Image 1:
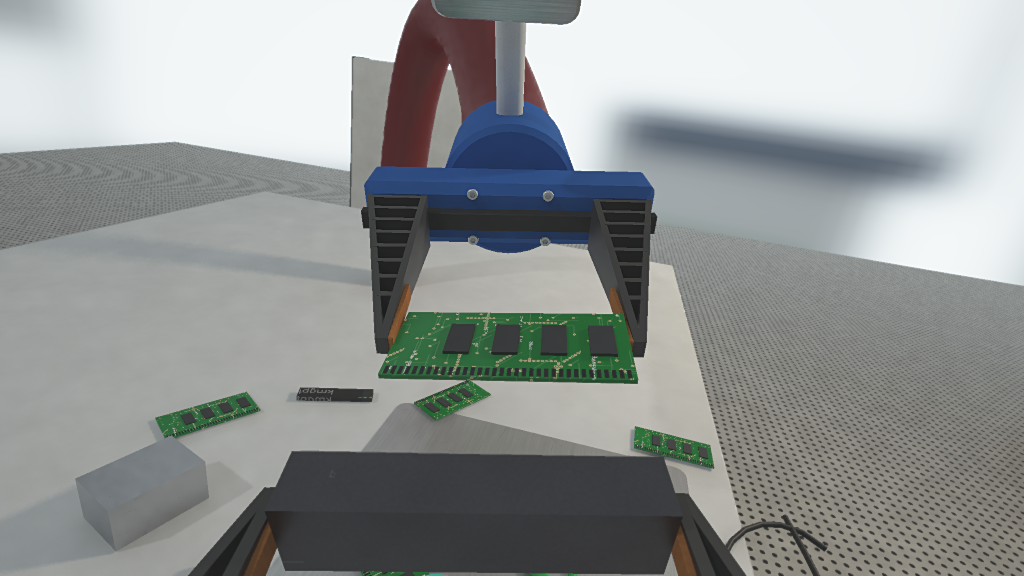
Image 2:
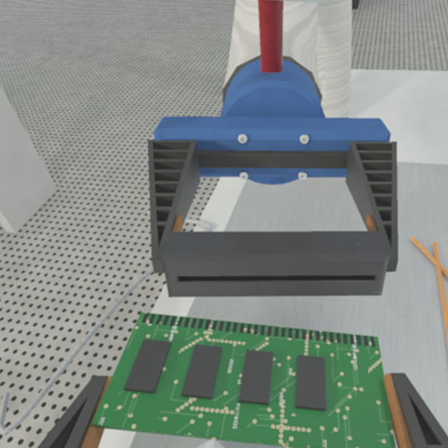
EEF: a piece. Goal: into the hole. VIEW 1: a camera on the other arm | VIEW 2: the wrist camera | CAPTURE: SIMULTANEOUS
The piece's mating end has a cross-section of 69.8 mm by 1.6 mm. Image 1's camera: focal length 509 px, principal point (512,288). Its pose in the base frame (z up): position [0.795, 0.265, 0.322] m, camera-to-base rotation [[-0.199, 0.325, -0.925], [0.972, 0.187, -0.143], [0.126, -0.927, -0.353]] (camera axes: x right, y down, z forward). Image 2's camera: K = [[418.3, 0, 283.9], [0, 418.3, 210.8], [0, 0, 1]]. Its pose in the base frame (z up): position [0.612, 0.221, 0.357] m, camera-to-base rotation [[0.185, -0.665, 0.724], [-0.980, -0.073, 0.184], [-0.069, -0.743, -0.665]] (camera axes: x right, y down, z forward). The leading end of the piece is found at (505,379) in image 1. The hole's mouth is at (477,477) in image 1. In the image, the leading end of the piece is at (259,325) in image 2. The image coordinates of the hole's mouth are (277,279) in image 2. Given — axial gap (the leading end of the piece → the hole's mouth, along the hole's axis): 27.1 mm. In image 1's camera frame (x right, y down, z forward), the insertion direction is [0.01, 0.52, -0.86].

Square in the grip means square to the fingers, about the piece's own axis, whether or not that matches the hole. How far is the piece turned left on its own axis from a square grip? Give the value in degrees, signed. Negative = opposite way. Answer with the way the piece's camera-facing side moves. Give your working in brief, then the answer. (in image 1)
Across its leading end, its midline runs from (382,376) to (632,381)
Square in the fingers, that would run from (381,370) to (632,387)
So it's rolled about 3° left
=> 3
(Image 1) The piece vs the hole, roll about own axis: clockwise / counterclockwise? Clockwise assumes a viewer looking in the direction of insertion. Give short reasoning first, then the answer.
Across its leading end, its midline runs from (382,376) to (632,381)
Matched to the hole, that would run from (381,369) to (631,389)
So it's rolled about 4° clockwise
=> clockwise
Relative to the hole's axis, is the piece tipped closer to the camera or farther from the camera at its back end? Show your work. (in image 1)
Leading end at (505,379)
30 mm back along its center line: (513,320)
If it were straight, that would be at (505,316)
The difference has a component of 3.9 px farther from the camera
At about 2.6 px/mm, that's 3.9 / 2.6 = 1.5 mm
Its back end leans asin(1.5 / 30) = 3° that way, so its leading end points closer to the camera
=> farther
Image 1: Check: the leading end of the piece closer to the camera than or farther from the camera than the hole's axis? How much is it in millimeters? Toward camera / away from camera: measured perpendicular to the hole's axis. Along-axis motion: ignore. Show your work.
Image 1: leading end at (505,379), hole at (477,477)
Image 2: leading end at (259,325), hole at (277,279)
Let g be the gap along the axis, d the offset away from image 1's camera, and s the offset to the right in image 1
s ≈ 5.9 mm
In image 1 it looks 24.8 mm out along the axis: 0.78 g - 0.62 d + 0.02 s = 24.8
In image 2 it looks 13.3 mm out along the axis: 0.65 g + 0.76 d - 0.02 s = 13.3
Solving: g = 27.2 mm, d = -5.6 mm
=> closer, 5.6 mm
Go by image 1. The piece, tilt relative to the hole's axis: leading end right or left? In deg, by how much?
left, 5°
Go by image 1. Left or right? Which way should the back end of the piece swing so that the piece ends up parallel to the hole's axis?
left
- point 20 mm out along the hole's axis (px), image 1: (481,413)
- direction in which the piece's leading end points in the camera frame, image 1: [-0.08, 0.47, -0.88]
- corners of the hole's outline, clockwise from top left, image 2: (179,277), (374,276), (373,281), (180,282)
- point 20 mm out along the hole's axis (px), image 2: (279,321)
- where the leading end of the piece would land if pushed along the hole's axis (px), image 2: (260,267)
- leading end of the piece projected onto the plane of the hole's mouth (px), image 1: (504,461)
